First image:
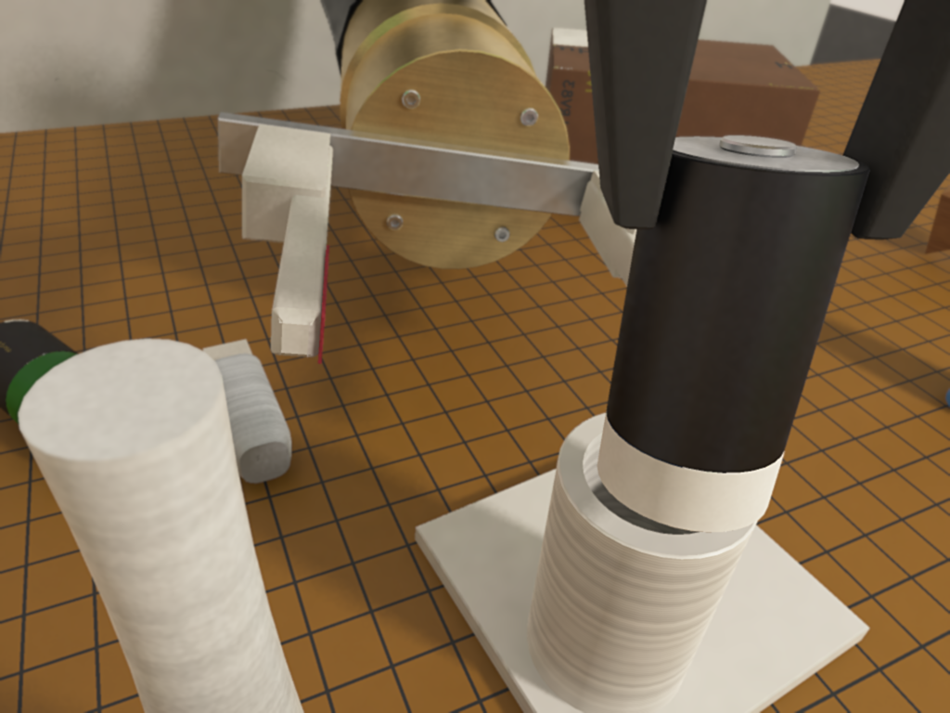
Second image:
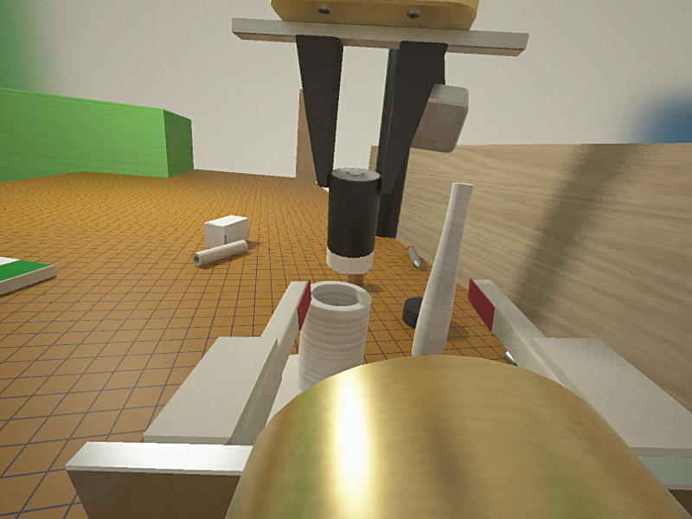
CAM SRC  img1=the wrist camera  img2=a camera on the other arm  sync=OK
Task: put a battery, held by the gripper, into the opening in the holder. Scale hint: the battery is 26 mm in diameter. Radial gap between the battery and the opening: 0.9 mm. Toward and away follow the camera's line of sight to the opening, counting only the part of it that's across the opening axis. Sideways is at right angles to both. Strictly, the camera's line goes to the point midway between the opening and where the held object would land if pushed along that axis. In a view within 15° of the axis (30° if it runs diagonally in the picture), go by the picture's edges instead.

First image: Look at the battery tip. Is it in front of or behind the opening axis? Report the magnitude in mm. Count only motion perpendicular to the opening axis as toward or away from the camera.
In front, 14 mm
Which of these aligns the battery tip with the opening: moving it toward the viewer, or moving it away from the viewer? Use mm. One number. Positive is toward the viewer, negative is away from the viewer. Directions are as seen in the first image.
-14
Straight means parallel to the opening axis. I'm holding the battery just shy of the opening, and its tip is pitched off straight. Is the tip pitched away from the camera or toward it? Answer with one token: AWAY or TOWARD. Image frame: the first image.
TOWARD
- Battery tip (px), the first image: (680, 479)
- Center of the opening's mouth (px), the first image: (657, 474)
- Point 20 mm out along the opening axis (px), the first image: (683, 391)
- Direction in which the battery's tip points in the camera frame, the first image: [-0.06, 0.90, 0.43]
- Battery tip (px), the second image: (349, 262)
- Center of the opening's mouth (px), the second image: (337, 294)
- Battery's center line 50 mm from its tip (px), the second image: (355, 173)
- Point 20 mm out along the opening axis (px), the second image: (340, 259)
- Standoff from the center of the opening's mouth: 14 mm
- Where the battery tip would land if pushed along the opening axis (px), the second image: (346, 285)
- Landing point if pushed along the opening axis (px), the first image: (660, 536)
